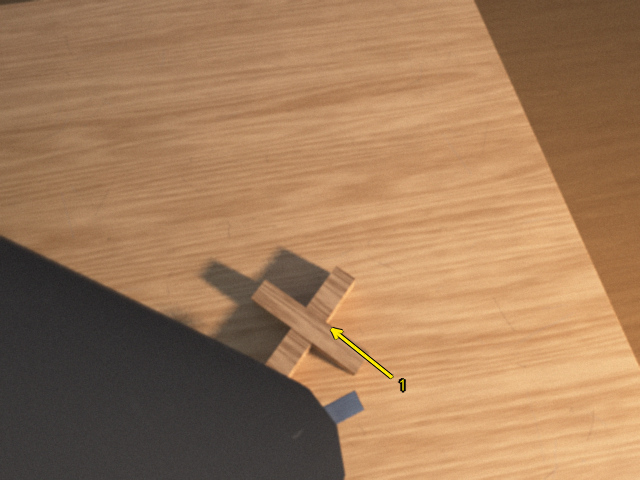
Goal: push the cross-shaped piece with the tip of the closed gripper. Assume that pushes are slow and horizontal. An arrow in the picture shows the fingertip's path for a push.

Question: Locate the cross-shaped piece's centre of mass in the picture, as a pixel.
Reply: (309, 327)
